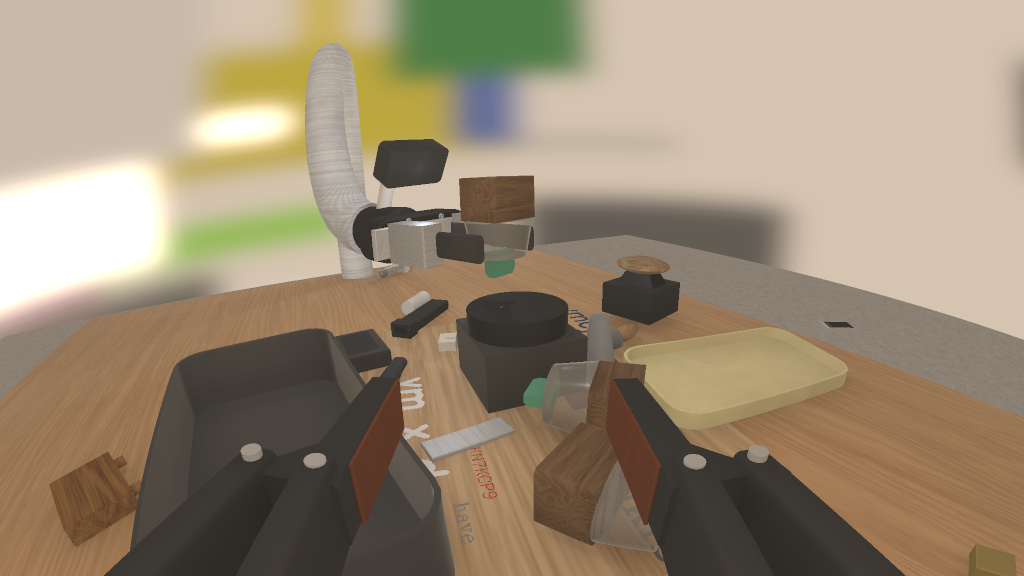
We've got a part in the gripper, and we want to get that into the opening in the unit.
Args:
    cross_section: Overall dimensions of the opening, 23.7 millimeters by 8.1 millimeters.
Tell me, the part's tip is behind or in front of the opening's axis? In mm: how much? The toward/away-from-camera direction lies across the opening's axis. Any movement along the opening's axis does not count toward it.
Unclear from this view: somewhere between 1.0 mm behind and 11.0 mm behind. A closer look or another angle would help.
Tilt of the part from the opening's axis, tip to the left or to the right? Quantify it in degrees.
0°
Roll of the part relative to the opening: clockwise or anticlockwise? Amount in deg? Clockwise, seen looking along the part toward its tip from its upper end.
Anticlockwise, 29°
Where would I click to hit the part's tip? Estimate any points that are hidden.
[500, 274]
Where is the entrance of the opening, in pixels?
[498, 304]
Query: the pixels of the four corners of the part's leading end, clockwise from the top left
[487, 277], [506, 271], [512, 272], [494, 278]
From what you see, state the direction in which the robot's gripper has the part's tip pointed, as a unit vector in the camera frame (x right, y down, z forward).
[0.03, 0.96, 0.28]
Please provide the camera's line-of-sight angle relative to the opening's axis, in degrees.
72°
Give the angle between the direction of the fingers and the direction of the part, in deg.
90°
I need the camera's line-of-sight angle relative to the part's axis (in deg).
76°
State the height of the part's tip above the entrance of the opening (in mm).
20.6 mm
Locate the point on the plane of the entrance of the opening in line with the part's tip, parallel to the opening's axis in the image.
[501, 303]
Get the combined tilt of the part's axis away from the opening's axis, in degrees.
0°
